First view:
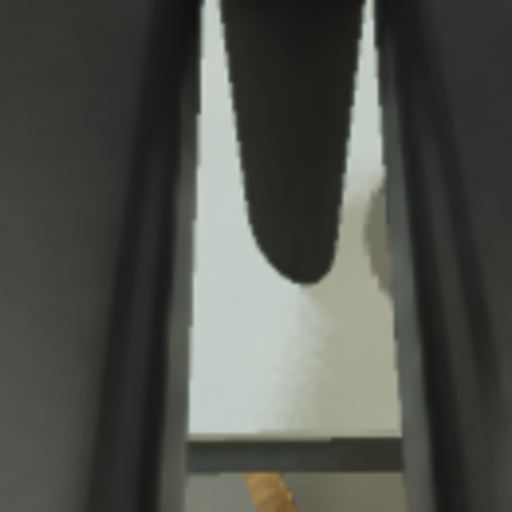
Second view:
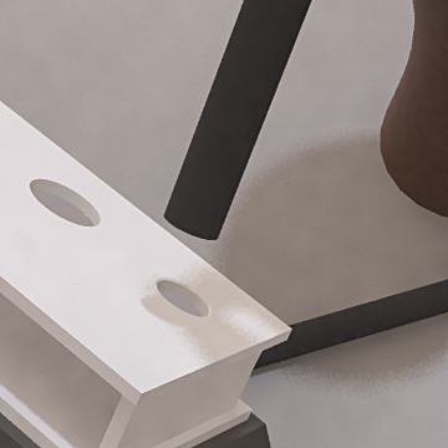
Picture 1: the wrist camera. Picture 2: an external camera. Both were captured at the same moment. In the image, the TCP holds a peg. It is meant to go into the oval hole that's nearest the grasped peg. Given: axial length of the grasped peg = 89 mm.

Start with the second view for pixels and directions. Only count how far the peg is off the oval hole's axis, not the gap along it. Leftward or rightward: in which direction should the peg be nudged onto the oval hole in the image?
Rightward
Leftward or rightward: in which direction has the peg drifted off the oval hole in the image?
Leftward
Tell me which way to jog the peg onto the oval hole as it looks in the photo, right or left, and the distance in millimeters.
Right, 3.8 millimeters
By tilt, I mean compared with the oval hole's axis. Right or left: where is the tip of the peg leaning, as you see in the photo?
right
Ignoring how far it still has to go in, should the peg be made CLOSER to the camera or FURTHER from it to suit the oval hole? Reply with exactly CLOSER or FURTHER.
FURTHER
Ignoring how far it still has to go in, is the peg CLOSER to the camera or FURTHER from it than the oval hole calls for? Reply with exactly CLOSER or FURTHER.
CLOSER
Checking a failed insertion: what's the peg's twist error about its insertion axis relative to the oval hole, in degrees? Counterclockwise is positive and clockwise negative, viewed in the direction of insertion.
21°
